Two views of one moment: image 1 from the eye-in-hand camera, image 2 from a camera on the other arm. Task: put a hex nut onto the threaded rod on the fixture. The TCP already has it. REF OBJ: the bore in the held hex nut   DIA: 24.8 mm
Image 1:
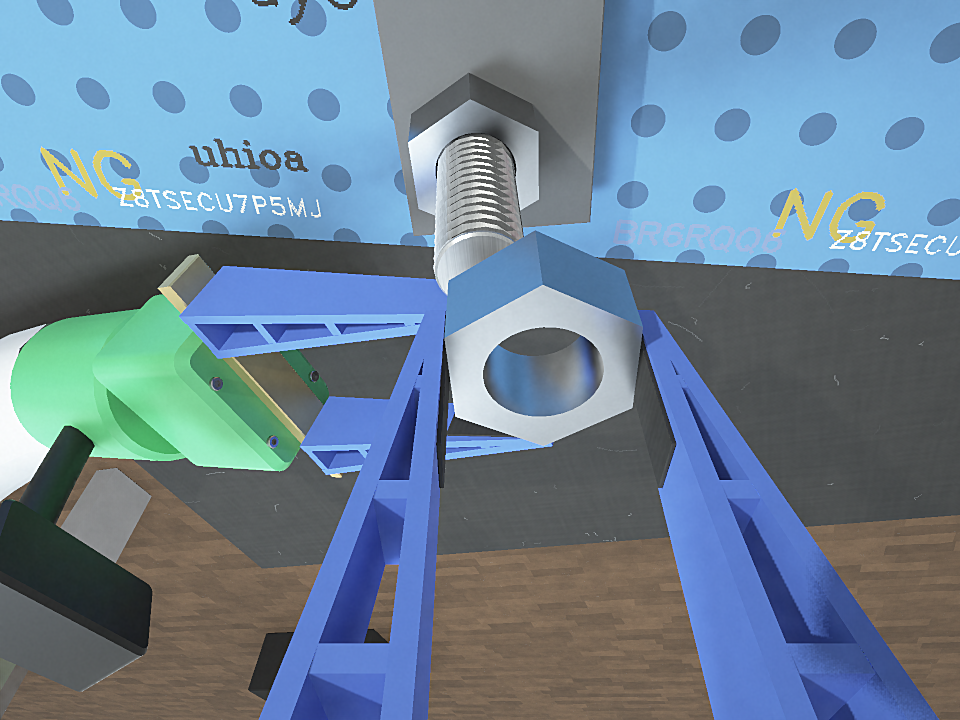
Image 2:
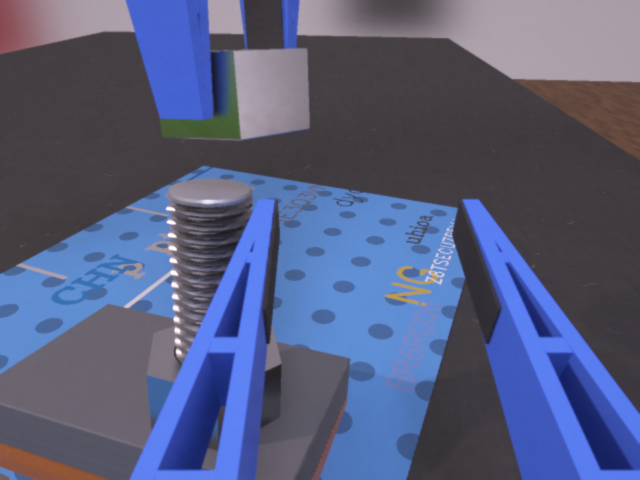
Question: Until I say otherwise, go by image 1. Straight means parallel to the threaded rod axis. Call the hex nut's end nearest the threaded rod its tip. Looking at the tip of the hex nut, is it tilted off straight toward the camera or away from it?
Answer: Away
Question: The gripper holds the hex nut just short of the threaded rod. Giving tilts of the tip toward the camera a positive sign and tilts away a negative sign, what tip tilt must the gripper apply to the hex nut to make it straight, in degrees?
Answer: +4°
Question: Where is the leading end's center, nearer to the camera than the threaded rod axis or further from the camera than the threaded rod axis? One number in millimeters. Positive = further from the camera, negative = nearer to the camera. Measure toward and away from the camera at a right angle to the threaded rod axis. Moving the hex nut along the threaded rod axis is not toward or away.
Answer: 2
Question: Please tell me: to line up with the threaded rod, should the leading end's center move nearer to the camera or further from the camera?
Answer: Nearer
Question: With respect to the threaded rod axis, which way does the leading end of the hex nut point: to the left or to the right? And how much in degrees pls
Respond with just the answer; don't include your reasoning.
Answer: Right, 1 degree
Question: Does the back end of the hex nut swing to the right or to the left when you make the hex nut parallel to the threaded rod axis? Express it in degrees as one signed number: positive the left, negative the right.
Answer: -1
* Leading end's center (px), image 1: (536, 315)
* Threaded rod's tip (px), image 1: (481, 273)
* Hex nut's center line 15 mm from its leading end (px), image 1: (541, 357)
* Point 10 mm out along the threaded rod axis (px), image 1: (482, 298)
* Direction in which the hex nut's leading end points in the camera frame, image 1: [0.00, -0.66, 0.76]
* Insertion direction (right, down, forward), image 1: [-0.03, -0.71, 0.71]
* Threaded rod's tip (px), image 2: (210, 188)
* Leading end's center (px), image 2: (235, 127)
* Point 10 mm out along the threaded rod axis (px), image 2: (209, 152)
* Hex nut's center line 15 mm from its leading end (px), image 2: (230, 71)
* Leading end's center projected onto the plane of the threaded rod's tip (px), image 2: (236, 179)
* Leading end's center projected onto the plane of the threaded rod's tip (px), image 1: (530, 275)
